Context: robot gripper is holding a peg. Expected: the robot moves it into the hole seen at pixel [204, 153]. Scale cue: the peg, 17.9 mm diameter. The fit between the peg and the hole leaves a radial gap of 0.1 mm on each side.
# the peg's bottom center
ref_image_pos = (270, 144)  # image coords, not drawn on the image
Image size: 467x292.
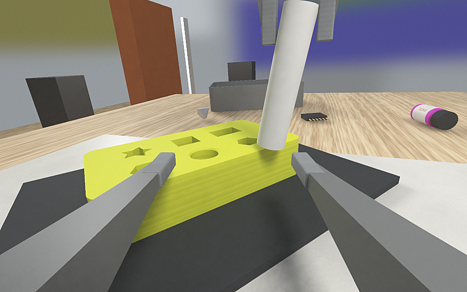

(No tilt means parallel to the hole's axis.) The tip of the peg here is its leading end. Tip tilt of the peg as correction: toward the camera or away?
As correction, the tip should be tilted 4° toward the camera.
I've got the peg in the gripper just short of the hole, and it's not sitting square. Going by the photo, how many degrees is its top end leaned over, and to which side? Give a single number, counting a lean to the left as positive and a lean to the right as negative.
-11°
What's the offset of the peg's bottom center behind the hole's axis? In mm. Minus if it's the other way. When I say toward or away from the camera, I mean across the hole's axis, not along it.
2.4
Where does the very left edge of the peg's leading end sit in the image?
(256, 142)
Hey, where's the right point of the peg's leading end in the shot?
(283, 146)
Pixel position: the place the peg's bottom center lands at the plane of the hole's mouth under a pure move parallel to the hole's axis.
(270, 148)
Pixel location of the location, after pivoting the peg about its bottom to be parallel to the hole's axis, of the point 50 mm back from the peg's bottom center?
(270, 62)
